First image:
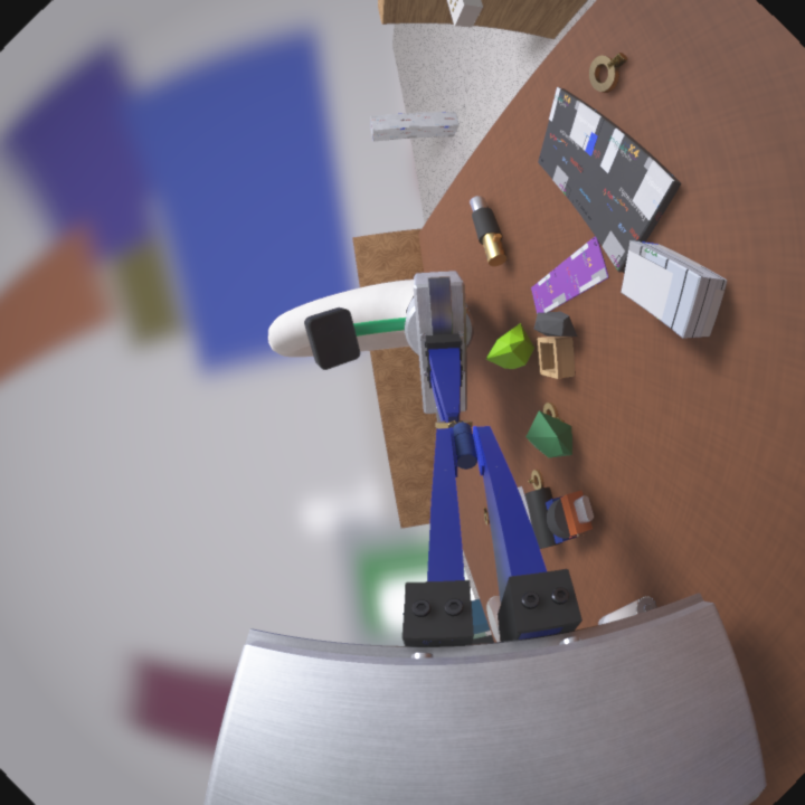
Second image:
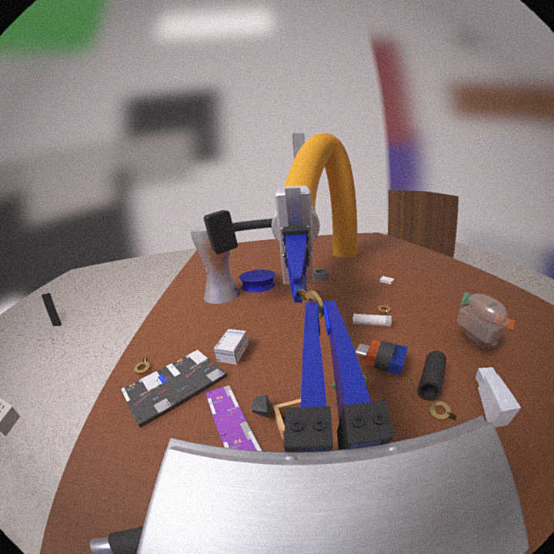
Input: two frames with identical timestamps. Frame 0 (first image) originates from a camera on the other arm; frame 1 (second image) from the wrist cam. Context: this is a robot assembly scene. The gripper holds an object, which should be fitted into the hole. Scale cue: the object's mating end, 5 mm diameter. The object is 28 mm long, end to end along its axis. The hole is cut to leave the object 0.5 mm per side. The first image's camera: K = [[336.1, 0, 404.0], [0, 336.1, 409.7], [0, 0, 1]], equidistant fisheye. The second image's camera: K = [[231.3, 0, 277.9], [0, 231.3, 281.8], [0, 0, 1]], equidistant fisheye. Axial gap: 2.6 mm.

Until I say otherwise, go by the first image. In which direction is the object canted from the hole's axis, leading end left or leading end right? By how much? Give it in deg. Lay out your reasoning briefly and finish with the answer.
Leading end at (452, 427)
10 mm back along its center line: (453, 425)
If it were straight, that would be at (451, 416)
The difference has a component of 0.8 px right
At about 1.91 px/mm, that's 0.8 / 1.91 = 0.4 mm
Its back end leans asin(0.4 / 10) = 2° that way, so its leading end points left
Answer: 2 degrees left
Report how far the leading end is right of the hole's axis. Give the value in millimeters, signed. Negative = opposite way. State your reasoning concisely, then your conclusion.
Leading end at (452, 427), hole at (462, 429)
Gap along the axis ≈ 2.6 mm
Pushed straight in, it lands at (452, 430)
Its miss has a component of 9.1 px left
Scale that way ≈ 2.04 px/mm
Offset = 9.1 / 2.04 = 4.5 mm
Answer: -4.5
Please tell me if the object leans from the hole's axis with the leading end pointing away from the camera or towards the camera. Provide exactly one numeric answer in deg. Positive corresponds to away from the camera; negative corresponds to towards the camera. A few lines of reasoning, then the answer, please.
Leading end at (452, 427)
10 mm back along its center line: (453, 425)
If it were straight, that would be at (451, 416)
The difference has a component of 8.1 px away from the camera
At about 1.58 px/mm, that's 8.1 / 1.58 = 5.1 mm
Its back end leans asin(5.1 / 10) = 31° that way, so its leading end points towards the camera
Answer: -31
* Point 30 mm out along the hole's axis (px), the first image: (457, 398)
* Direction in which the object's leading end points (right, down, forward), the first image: [-0.19, 0.04, -0.98]
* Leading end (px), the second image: (301, 291)
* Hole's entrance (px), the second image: (301, 294)
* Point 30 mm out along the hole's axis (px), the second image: (302, 320)
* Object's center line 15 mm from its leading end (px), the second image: (312, 302)
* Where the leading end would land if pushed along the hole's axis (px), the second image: (301, 289)
